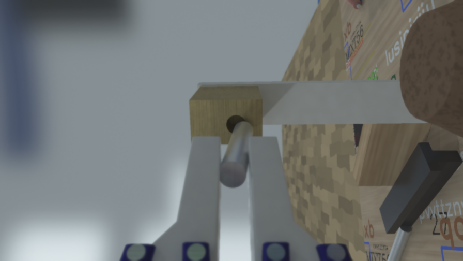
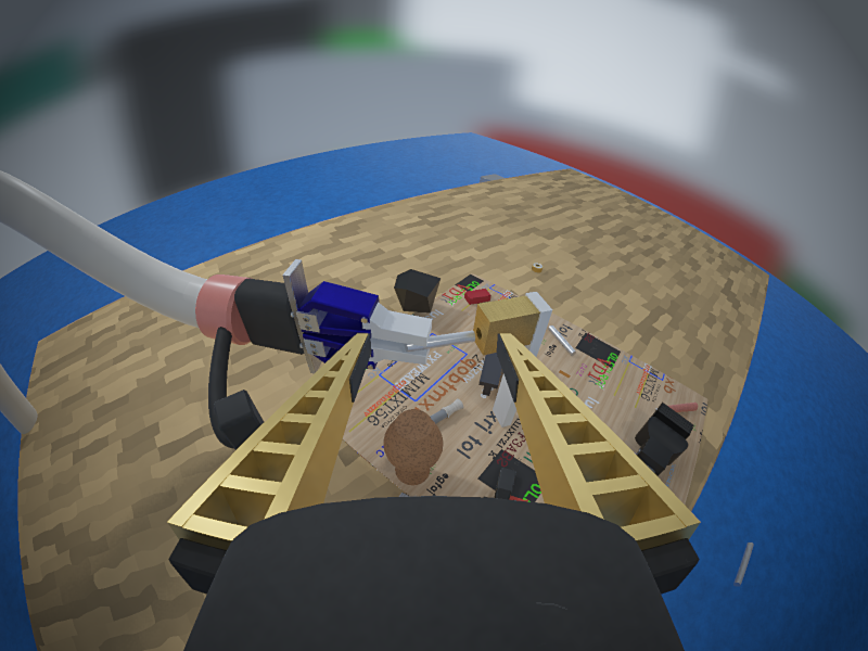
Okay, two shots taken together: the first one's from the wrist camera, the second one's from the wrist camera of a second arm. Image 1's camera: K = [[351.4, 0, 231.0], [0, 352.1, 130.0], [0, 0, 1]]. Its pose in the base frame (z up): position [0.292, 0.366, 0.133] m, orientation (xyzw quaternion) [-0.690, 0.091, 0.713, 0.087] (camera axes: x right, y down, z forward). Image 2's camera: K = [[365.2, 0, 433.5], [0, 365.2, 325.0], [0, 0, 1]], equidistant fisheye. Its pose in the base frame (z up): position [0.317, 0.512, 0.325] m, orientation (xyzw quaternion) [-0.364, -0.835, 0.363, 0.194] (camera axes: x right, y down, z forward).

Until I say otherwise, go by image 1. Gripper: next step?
Swing the held cylinder's rear end 4° to the right, pivoting on its tip. Move the held cylinder 3.6 mm to the left and 2.0 mm toward the top of the picture. Then push it straight in.
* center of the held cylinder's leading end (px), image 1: (243, 130)
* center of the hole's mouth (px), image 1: (236, 124)
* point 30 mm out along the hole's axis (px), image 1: (234, 143)
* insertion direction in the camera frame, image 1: [0.03, -0.26, 0.97]
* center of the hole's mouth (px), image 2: (479, 333)
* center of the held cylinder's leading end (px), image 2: (472, 336)
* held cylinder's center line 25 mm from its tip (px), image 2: (443, 340)
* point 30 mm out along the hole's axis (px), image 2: (442, 340)
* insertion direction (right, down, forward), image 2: [0.94, -0.17, 0.28]
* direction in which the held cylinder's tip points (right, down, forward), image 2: [0.93, -0.12, 0.33]
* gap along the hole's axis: 3.9 mm
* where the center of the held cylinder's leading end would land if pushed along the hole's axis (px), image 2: (477, 335)
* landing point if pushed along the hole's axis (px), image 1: (243, 128)

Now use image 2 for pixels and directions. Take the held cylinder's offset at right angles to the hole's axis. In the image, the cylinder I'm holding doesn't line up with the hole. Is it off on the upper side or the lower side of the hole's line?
lower

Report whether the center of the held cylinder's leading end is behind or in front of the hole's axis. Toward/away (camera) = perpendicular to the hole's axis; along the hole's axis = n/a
behind

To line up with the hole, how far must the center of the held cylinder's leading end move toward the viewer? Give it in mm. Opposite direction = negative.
4.0
